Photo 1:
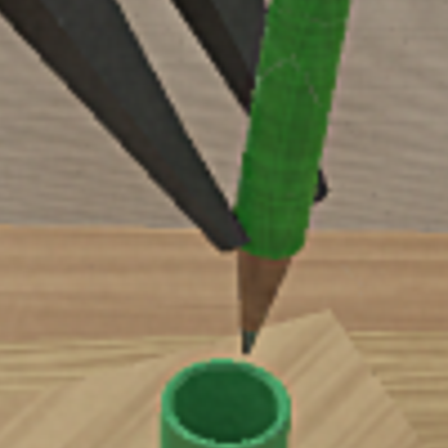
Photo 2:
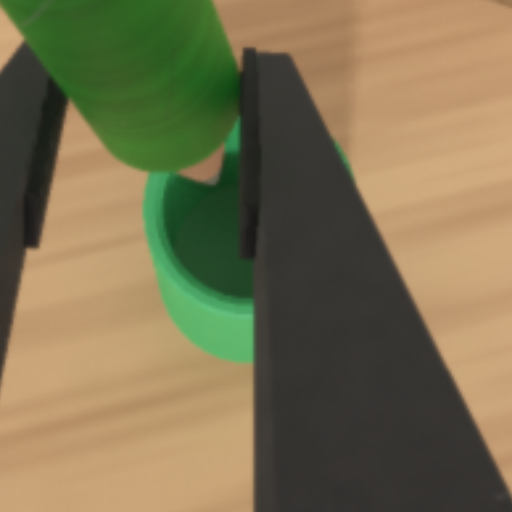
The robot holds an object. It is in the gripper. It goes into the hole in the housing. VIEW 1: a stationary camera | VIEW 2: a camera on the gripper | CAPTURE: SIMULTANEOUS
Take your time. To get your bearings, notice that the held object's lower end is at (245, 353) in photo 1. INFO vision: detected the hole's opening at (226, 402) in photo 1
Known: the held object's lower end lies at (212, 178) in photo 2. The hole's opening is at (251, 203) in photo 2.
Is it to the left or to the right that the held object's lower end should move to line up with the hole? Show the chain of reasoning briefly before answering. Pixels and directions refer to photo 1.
Bottom at (245, 353), hole at (226, 402)
Gap along the axis ≈ 9.9 mm
Pushed straight in, it lands at (243, 392)
Its miss has a component of 16.6 px to the right
Scale that way ≈ 5.45 px/mm
Offset = 16.6 / 5.45 = 3.0 mm
=> left
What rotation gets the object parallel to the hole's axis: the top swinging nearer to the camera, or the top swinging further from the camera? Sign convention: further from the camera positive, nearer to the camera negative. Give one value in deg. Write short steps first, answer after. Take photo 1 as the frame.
Bottom at (245, 353)
50 mm back along its center line: (286, 130)
If it were straight, that would be at (258, 143)
The difference has a component of 16.6 px further from the camera
At about 3.66 px/mm, that's 16.6 / 3.66 = 4.5 mm
Its top leans asin(4.5 / 50) = 5° that way, so its bottom points nearer to the camera
=> -5
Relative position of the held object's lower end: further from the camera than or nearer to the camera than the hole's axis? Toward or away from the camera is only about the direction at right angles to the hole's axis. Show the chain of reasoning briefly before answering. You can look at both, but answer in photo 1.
Photo 1: bottom at (245, 353), hole at (226, 402)
Photo 2: bottom at (212, 178), hole at (251, 203)
Let g be the gap along the axis, d the offset away from photo 1's camera, and s the offset to the right in photo 1
s ≈ 3.0 mm
In photo 1 it looks 9.1 mm out along the axis: 0.72 g + 0.69 d = 9.1
In photo 2 it looks 2.4 mm out along the axis: 0.24 g - 0.71 d + 0.66 s = 2.4
Solving: g = 10.0 mm, d = 2.8 mm
=> further
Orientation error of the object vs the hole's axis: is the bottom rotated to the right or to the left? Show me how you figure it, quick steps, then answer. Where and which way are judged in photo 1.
Bottom at (245, 353)
50 mm back along its center line: (286, 130)
If it were straight, that would be at (258, 143)
The difference has a component of 27.6 px to the right
At about 5.75 px/mm, that's 27.6 / 5.75 = 4.8 mm
Its top leans asin(4.8 / 50) = 6° that way, so its bottom points to the left
=> left
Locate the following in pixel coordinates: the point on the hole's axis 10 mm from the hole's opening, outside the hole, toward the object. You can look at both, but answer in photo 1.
(228, 362)
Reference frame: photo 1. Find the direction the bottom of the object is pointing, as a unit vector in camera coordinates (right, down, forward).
[-0.10, 0.83, 0.55]
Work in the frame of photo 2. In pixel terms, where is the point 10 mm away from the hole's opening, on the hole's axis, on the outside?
(251, 179)
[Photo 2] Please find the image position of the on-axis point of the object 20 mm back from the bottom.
(179, 119)
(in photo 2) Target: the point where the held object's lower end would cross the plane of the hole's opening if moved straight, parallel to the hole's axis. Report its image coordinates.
(213, 202)
